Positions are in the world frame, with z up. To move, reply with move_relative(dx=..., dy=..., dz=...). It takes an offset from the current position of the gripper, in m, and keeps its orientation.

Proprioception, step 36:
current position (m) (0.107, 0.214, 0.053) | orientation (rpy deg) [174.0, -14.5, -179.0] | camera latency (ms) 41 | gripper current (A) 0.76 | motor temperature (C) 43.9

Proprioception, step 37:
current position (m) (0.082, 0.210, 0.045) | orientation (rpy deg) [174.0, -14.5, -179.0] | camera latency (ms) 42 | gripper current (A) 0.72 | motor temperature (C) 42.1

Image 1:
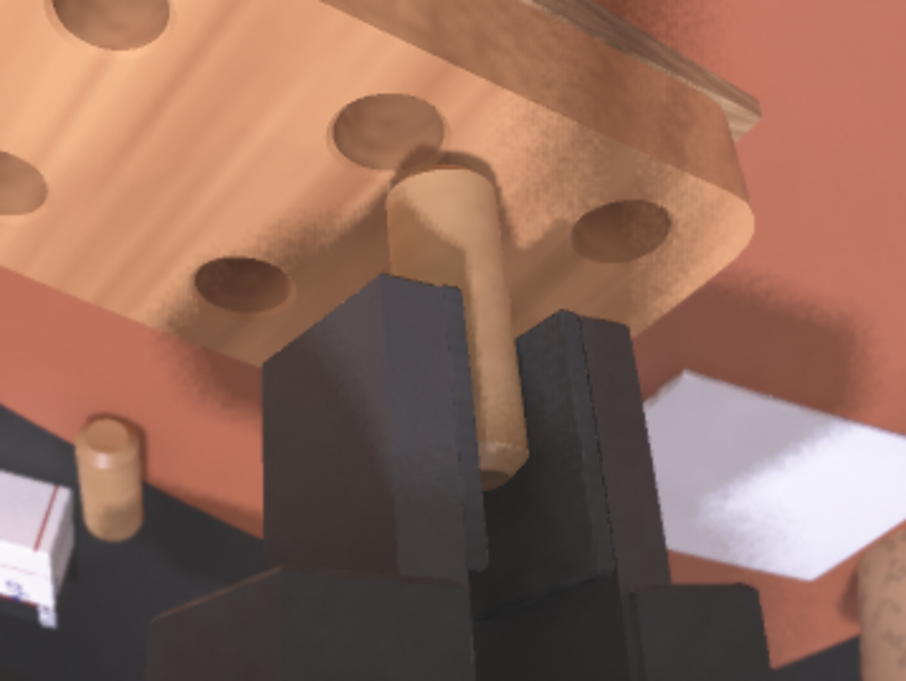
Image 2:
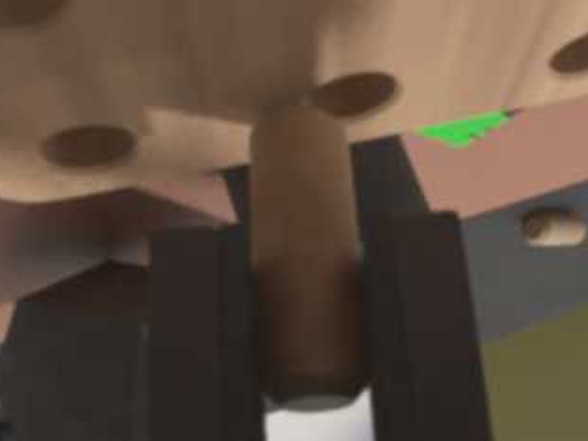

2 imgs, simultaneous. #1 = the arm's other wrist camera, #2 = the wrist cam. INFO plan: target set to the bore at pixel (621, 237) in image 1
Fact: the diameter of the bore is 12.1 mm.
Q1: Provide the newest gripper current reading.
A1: 0.72 A

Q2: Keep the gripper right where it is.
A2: move_relative(dx=0.000, dy=0.000, dz=0.000)
